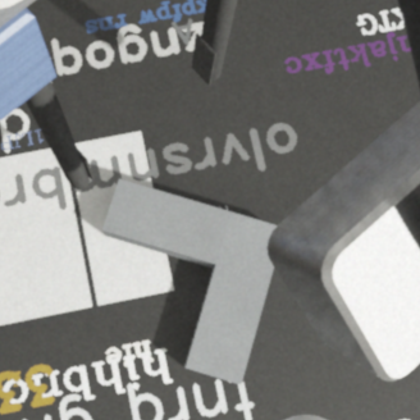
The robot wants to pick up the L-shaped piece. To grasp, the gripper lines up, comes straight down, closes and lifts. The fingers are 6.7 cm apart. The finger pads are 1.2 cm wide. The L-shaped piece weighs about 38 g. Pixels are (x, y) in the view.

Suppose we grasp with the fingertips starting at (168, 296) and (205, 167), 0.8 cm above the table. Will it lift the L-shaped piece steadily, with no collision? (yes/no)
yes
